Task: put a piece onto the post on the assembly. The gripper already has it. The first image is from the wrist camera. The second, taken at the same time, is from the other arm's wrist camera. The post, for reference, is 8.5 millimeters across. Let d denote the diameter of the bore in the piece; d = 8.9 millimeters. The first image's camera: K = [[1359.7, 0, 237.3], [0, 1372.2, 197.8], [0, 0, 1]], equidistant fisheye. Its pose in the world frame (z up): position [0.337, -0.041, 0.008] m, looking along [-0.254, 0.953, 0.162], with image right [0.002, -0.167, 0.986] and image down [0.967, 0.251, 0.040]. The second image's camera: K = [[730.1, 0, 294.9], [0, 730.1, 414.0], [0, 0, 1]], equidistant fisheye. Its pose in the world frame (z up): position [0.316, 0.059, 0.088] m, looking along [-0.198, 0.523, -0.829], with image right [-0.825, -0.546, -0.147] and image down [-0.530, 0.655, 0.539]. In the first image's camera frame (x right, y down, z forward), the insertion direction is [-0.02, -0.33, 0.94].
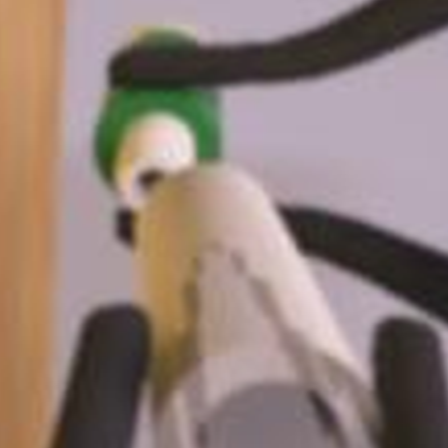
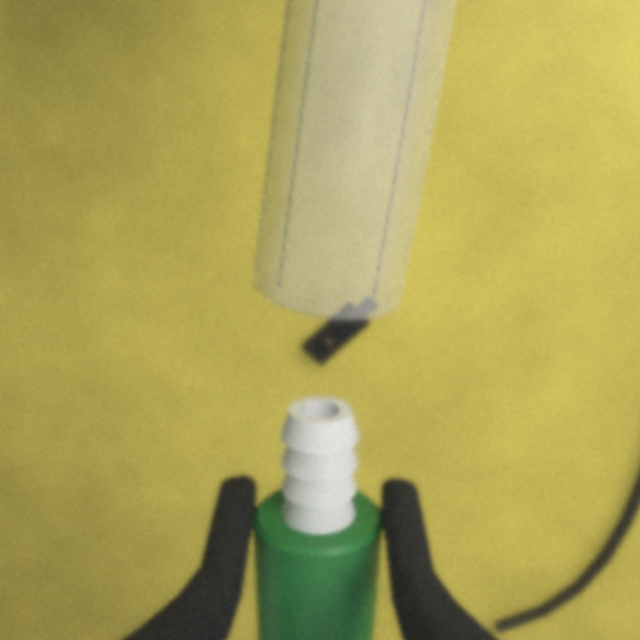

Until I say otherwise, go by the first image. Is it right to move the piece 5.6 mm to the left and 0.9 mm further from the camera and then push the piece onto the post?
No. Tilt the piece's rear end 4° to the left and 8° further from the camera, pivoting on its leading end. Then make that move, and push it straight on.

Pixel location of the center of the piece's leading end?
(205,232)

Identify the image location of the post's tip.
(152,186)

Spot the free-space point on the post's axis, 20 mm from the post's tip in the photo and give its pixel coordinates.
(144,258)

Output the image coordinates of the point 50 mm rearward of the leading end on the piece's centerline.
(262,424)

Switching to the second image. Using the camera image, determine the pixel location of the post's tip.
(320,409)

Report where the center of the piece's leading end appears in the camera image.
(326,291)

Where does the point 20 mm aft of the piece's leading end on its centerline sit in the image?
(359,73)

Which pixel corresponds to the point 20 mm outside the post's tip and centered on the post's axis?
(322,223)

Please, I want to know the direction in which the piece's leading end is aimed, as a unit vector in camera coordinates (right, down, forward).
[-0.13, 0.85, 0.51]

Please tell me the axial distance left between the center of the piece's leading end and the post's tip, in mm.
14.8 mm

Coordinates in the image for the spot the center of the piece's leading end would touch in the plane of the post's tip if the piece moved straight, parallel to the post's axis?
(323,434)

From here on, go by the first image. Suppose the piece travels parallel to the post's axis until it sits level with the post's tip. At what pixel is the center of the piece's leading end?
(206,182)
